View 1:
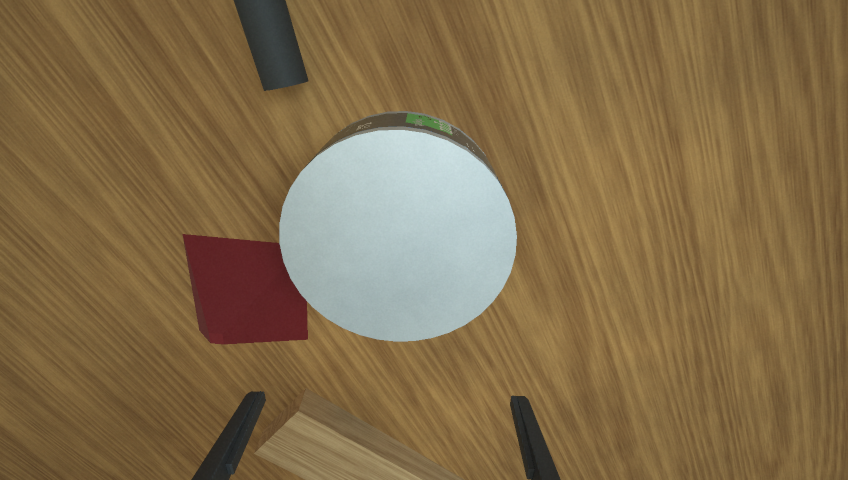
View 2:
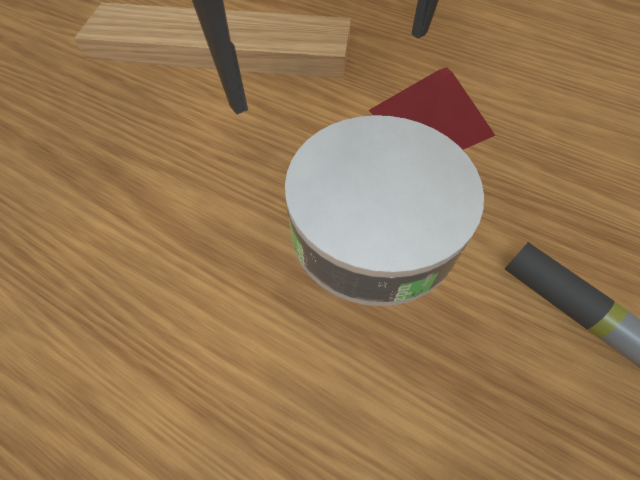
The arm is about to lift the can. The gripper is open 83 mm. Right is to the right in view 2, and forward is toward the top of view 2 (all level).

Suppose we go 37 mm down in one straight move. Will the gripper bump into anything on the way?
No.
